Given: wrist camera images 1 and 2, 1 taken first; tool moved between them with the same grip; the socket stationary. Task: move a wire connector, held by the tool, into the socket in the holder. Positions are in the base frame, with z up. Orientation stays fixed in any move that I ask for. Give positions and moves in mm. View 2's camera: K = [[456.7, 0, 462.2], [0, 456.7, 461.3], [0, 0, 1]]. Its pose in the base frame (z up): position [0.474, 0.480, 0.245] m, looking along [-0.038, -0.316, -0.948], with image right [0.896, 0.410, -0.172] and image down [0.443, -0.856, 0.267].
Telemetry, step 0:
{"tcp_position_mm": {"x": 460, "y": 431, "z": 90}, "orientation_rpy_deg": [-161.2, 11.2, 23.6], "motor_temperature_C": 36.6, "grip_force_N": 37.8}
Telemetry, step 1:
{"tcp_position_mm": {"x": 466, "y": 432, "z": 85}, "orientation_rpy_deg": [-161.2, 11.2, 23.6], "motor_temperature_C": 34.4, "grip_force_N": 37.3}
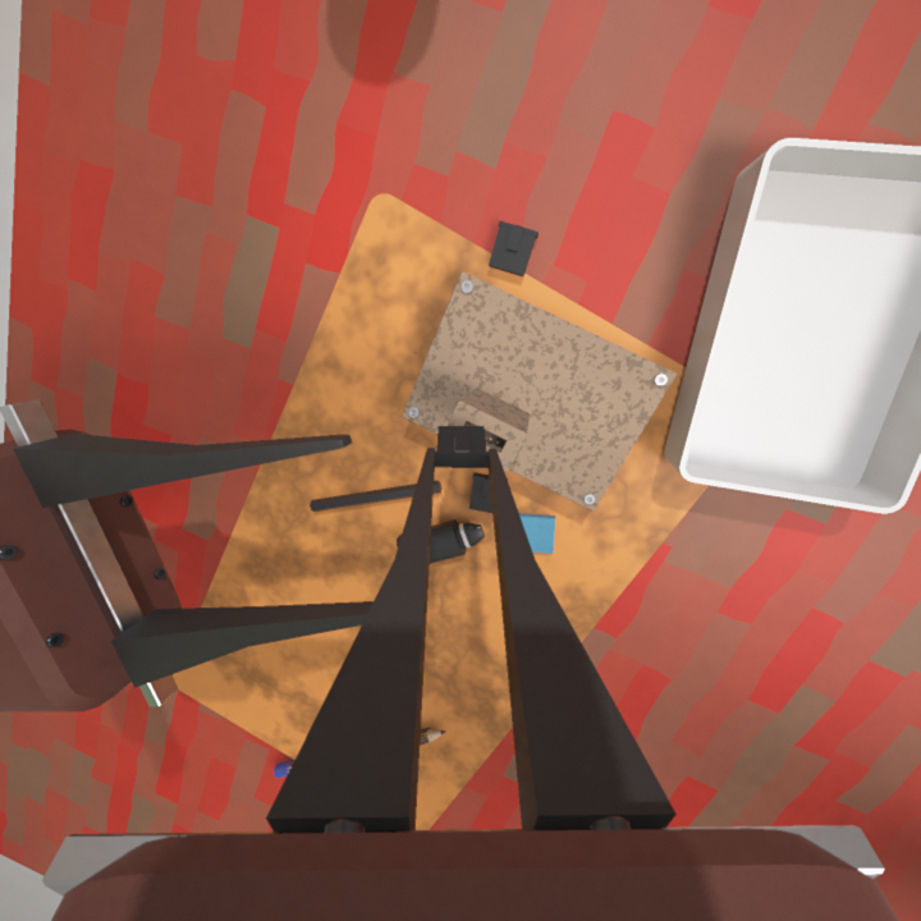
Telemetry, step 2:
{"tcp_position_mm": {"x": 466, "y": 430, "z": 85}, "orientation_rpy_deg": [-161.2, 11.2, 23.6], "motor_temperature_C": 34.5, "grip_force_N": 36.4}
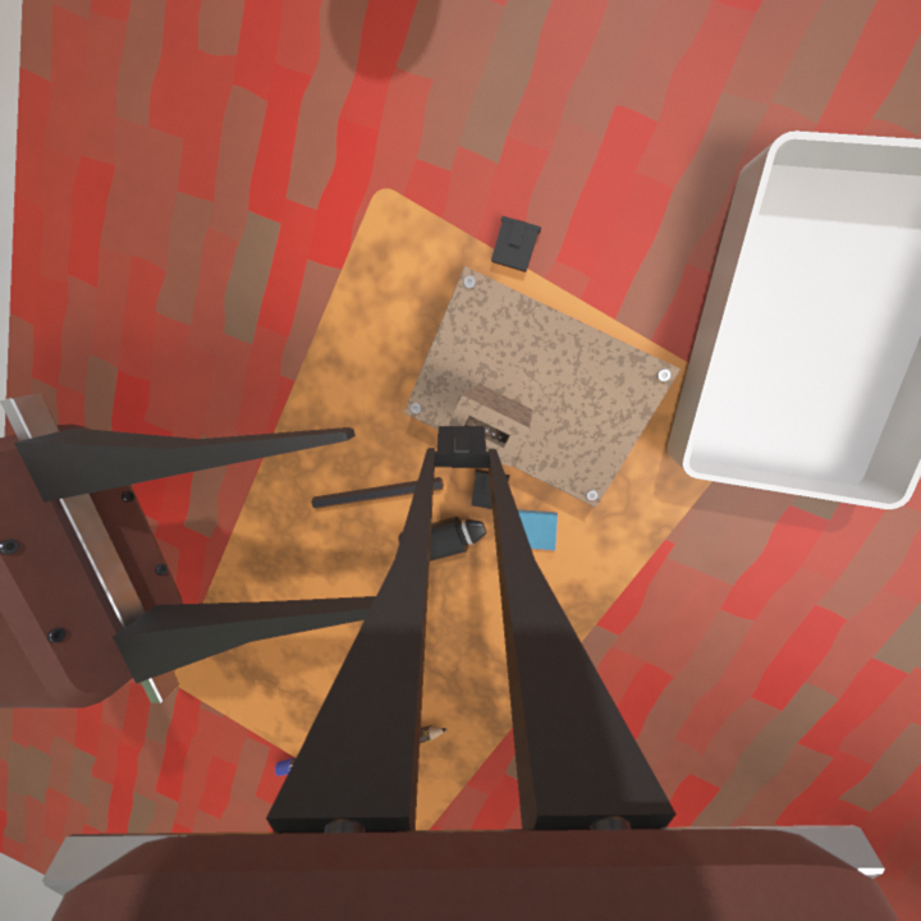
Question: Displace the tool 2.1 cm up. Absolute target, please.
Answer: {"x": 466, "y": 430, "z": 106}
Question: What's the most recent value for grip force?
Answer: 36.4 N
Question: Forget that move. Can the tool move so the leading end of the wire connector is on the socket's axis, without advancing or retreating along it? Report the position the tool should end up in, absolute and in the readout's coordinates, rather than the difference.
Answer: {"x": 475, "y": 433, "z": 85}
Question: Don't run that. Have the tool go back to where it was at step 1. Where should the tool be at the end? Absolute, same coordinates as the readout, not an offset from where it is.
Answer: {"x": 466, "y": 432, "z": 85}
